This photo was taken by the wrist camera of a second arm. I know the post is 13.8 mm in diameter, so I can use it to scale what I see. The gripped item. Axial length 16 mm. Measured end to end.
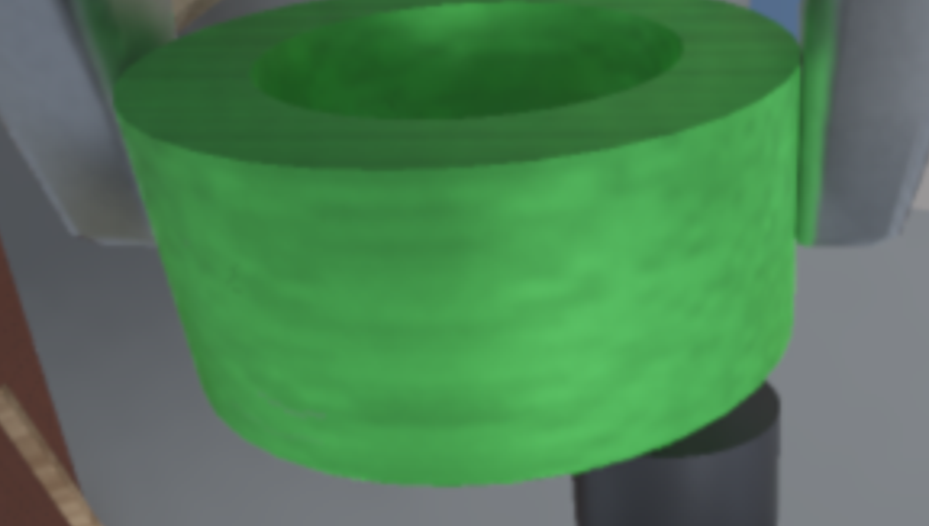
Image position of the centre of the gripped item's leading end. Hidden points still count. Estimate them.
(508, 316)
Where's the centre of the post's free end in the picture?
(674, 403)
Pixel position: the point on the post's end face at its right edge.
(779, 396)
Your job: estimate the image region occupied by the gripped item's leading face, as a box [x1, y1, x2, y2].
[201, 206, 792, 488]
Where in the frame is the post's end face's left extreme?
(566, 410)
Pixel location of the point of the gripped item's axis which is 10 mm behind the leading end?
(487, 159)
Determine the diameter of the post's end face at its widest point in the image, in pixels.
214 px
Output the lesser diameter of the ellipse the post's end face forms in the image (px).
100 px
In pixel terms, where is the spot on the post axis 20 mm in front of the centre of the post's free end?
(665, 88)
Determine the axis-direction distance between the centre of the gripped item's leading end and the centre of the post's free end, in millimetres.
6.5 mm
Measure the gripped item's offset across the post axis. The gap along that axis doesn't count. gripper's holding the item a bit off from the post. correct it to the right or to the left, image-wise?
to the right
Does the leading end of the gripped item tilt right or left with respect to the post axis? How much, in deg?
right, 1 deg
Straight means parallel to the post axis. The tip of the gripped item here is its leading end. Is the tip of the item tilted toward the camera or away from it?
away
